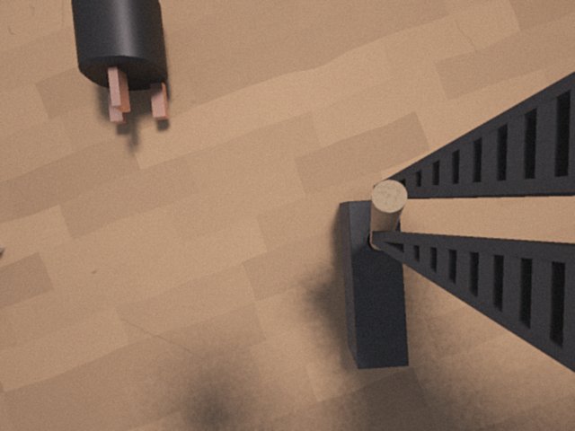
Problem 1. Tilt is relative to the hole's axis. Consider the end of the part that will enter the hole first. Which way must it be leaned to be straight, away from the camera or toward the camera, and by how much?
Toward the camera, 18°

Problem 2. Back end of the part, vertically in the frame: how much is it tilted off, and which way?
10°, up

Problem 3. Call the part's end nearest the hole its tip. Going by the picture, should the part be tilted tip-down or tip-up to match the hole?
tip-up
